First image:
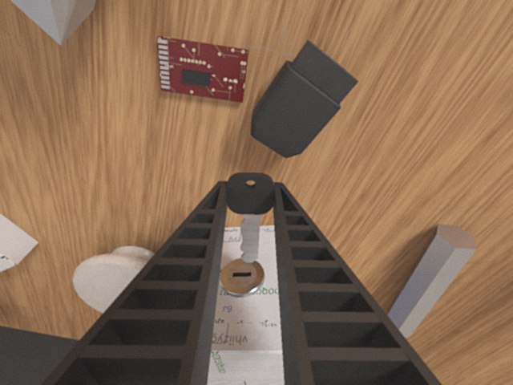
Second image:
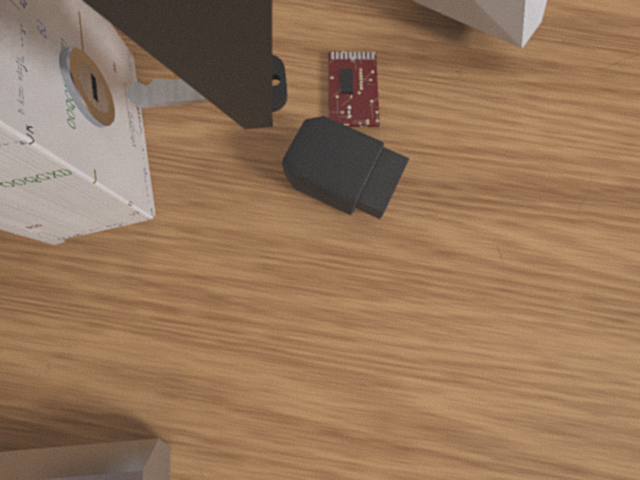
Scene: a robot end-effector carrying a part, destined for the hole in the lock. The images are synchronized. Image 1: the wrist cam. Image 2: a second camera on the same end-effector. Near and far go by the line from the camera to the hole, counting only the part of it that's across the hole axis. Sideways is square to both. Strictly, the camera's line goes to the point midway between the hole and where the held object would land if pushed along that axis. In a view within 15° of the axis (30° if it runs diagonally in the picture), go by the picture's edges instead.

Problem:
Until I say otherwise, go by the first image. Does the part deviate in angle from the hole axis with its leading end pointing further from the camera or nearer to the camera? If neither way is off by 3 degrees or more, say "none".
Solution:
none
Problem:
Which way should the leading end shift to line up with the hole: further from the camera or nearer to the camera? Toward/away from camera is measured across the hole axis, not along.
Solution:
further
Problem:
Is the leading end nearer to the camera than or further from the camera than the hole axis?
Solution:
nearer
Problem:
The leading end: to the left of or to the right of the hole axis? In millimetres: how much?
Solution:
4.6 mm right
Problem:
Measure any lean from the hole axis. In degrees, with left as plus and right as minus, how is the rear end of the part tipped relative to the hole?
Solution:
-7.7°
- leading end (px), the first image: [248, 261]
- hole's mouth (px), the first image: [241, 274]
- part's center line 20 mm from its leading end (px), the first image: [249, 231]
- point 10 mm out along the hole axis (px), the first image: [239, 261]
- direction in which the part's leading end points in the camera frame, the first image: [-0.03, 0.81, 0.58]
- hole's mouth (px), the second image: [94, 87]
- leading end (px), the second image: [128, 94]
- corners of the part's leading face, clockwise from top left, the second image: [126, 88], [129, 92], [129, 100], [126, 96]
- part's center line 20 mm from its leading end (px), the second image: [192, 89]
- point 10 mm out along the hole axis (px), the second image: [126, 81]
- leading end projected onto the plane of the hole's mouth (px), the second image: [95, 101]
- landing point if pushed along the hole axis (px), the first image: [251, 274]
